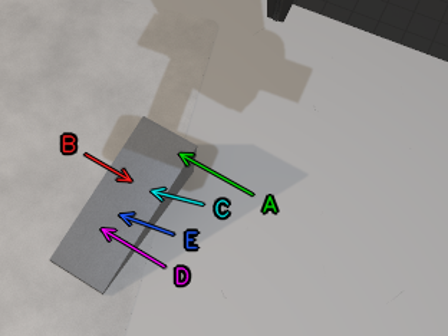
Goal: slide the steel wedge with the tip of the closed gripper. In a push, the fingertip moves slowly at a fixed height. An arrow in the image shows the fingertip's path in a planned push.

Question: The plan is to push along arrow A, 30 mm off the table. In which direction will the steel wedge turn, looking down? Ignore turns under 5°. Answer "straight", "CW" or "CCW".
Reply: CCW
